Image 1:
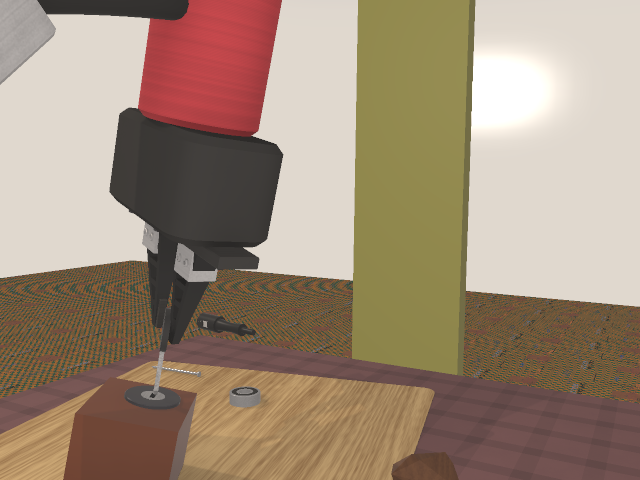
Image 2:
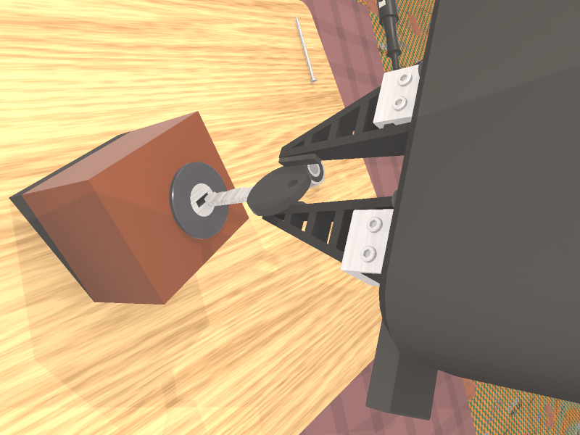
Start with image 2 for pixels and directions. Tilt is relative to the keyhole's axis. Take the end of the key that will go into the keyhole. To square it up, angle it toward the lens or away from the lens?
Toward the lens
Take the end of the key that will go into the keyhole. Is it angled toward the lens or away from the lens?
Away from the lens
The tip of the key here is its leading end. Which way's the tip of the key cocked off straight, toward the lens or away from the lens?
Away
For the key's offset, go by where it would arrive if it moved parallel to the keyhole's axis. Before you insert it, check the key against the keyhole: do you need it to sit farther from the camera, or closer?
Closer
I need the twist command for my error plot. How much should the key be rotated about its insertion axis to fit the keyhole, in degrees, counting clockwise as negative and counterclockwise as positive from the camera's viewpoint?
-11.5°
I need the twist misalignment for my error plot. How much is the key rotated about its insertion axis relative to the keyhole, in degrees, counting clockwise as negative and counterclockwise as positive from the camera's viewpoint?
11.5°
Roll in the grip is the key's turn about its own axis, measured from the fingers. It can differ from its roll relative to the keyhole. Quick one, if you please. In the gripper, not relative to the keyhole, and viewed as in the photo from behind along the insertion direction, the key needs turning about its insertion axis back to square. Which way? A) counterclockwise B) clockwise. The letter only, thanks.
A
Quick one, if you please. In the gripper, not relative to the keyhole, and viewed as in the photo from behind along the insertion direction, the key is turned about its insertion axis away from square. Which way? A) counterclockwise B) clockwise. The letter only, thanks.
B
